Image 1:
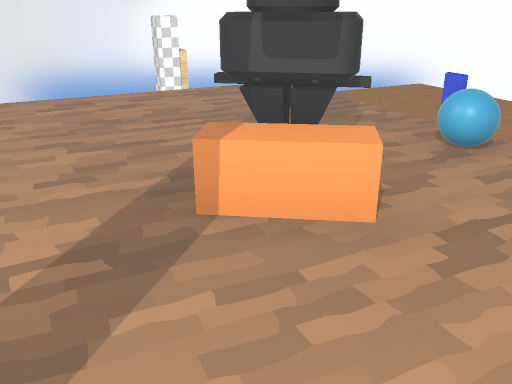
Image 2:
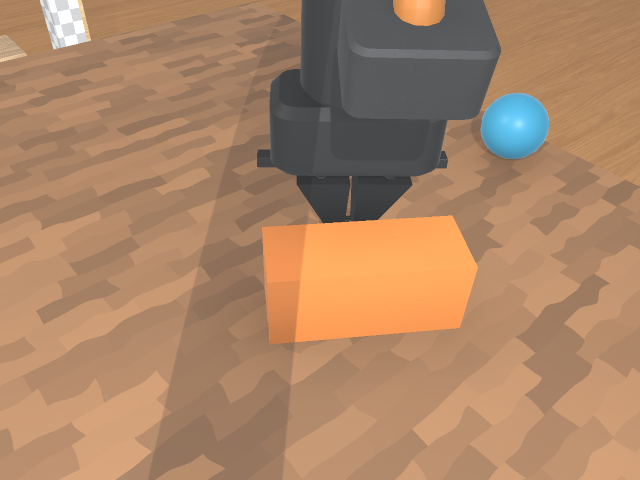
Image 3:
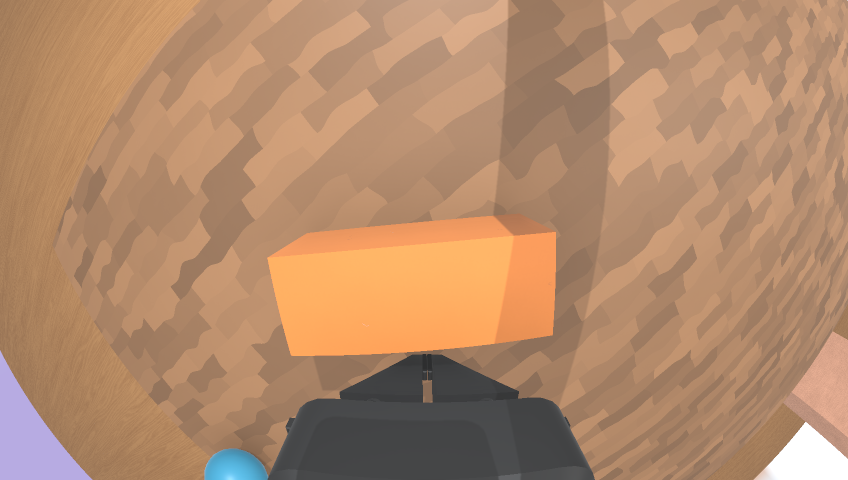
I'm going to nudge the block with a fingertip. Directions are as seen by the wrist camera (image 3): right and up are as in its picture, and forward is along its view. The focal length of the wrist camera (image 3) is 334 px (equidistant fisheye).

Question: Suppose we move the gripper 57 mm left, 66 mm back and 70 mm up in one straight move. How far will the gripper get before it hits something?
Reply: About 15 mm
